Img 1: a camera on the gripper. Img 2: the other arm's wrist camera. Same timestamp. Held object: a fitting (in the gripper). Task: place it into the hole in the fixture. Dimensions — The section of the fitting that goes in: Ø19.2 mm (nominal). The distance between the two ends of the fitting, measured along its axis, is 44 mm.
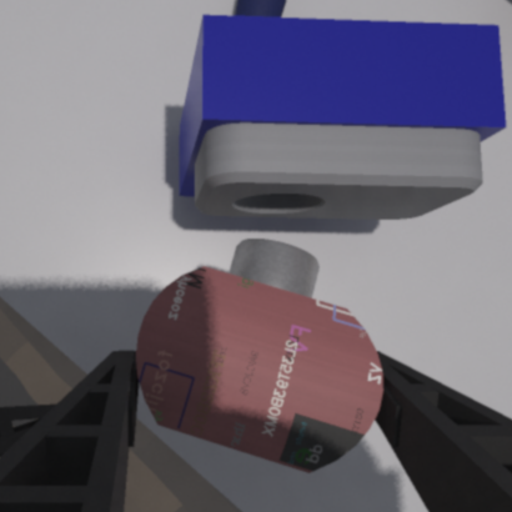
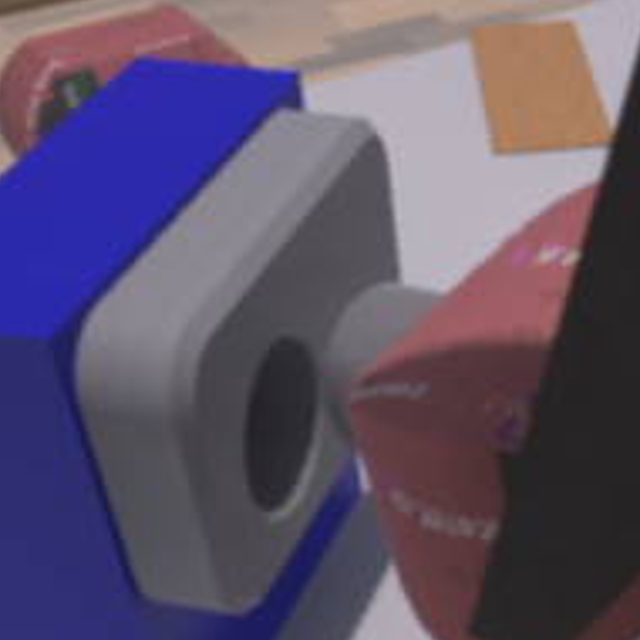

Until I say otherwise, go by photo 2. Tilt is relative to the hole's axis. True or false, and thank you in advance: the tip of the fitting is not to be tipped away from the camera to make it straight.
True

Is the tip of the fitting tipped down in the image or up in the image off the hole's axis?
Up

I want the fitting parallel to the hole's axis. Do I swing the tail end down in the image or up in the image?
Up

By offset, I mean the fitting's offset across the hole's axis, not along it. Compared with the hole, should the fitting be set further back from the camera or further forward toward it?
Further back

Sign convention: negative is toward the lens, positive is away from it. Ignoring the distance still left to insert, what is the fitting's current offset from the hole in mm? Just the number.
-10.2

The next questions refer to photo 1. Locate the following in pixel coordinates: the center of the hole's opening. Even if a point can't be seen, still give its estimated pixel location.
[278, 204]

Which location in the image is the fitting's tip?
[278, 254]

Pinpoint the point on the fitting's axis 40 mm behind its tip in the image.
[231, 429]

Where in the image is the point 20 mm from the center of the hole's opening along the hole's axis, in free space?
[279, 283]

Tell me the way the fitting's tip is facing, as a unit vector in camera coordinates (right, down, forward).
[0.29, -0.92, 0.26]

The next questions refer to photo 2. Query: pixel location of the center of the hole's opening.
[285, 427]

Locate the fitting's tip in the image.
[376, 369]

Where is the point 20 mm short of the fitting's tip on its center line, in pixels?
[525, 404]

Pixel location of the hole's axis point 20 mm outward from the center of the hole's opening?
[440, 450]

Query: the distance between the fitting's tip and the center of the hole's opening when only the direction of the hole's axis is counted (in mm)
14.6 mm

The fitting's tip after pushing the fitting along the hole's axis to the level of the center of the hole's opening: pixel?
[257, 352]

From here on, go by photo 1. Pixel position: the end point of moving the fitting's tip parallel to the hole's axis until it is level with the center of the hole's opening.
[277, 191]
